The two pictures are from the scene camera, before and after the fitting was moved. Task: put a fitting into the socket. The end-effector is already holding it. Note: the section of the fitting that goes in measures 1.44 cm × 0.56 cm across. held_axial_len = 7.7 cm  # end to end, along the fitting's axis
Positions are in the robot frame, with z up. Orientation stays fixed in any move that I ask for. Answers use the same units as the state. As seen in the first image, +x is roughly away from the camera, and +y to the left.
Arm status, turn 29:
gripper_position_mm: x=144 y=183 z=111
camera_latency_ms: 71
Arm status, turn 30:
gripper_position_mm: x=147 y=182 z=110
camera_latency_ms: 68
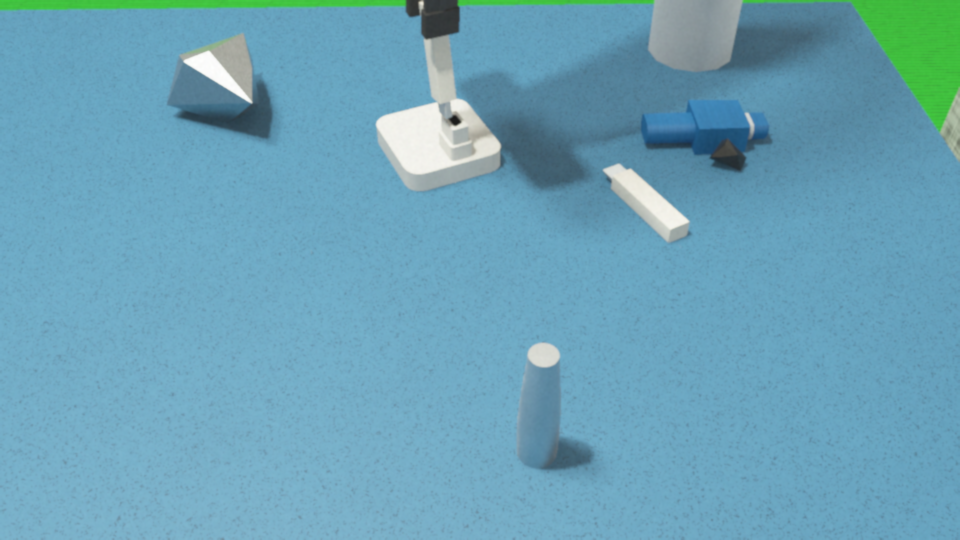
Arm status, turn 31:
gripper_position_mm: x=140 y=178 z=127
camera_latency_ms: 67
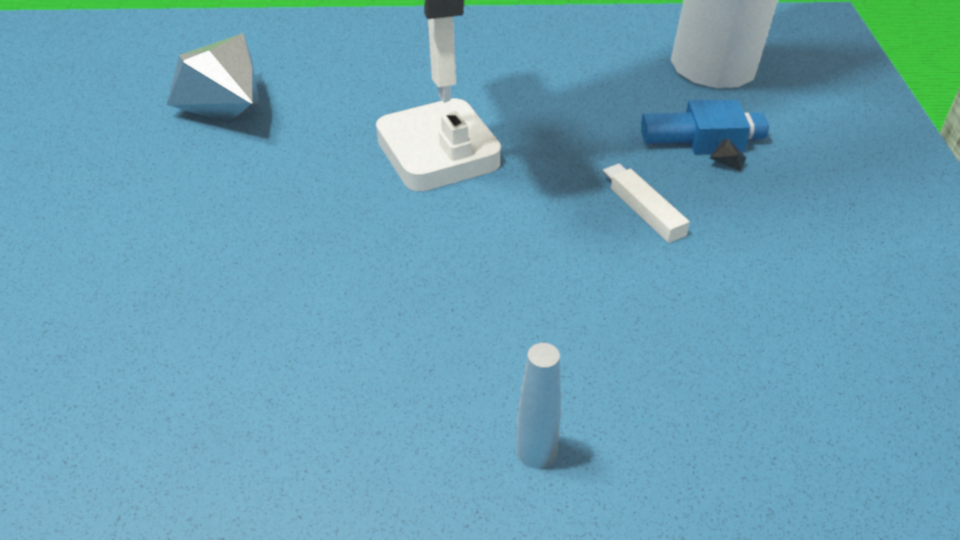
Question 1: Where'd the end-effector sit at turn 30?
x=147 y=182 z=110
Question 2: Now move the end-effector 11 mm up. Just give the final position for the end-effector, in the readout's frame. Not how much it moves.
x=140 y=178 z=138
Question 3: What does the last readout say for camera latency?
67 ms
